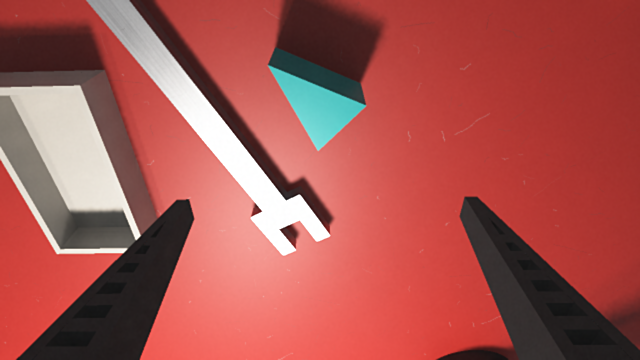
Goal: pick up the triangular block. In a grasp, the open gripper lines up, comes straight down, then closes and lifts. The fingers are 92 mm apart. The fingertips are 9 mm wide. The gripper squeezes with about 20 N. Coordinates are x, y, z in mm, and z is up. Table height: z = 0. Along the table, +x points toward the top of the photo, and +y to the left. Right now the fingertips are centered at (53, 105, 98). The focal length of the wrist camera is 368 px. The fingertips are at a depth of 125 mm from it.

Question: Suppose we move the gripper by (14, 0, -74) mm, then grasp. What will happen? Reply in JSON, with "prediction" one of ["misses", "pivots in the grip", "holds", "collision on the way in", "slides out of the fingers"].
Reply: {"prediction": "holds"}
